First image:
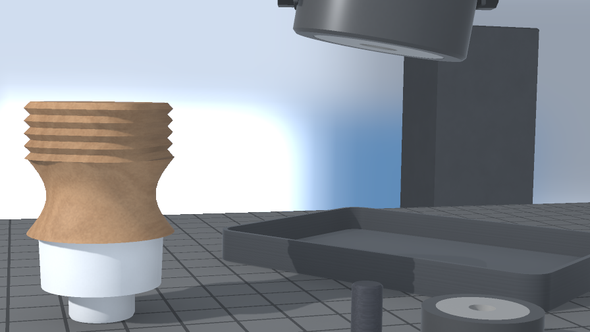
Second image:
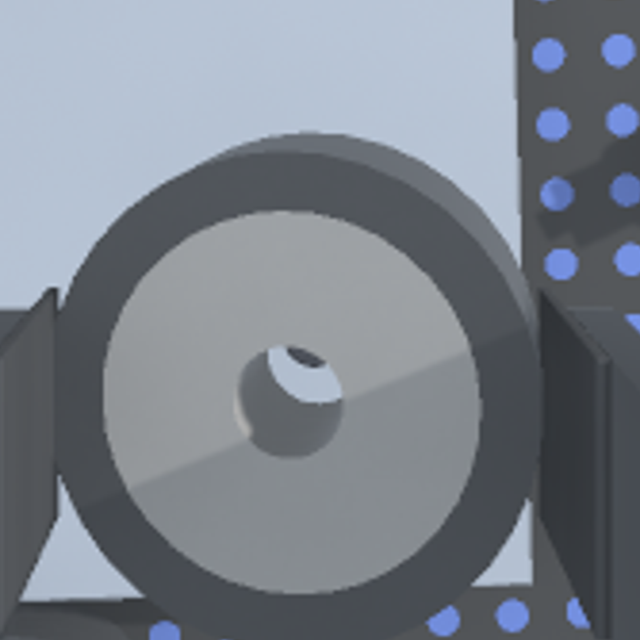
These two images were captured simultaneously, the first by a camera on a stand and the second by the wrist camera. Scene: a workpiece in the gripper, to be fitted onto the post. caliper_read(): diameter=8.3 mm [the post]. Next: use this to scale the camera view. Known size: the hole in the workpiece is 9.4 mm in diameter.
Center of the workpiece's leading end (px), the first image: (378, 47)
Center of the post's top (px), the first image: (367, 283)
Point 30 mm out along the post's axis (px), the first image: (369, 170)
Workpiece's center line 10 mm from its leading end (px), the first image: (385, 6)
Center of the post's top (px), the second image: (313, 338)
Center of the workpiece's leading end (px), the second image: (316, 353)
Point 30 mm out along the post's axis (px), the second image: (316, 401)
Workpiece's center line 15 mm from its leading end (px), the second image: (291, 396)
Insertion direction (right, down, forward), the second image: [0.00, -0.01, 1.00]
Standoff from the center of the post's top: 61.1 mm
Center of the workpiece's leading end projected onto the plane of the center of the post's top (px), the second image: (311, 239)
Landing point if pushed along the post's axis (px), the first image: (372, 295)

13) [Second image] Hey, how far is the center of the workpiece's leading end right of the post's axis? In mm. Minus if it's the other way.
-0.3

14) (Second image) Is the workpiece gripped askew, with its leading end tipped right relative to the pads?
Yes

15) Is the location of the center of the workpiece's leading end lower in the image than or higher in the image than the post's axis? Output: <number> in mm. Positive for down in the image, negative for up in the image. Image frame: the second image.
-13.4

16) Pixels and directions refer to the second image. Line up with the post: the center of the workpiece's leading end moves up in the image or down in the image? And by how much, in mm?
Down, 13.4 mm

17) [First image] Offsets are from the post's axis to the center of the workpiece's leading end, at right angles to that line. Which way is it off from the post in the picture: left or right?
Right

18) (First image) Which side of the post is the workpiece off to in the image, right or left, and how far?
Right, 1.4 mm

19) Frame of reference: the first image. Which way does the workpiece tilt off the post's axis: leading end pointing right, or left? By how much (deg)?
Left, 9°

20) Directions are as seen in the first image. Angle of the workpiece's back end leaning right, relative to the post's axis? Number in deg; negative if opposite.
9
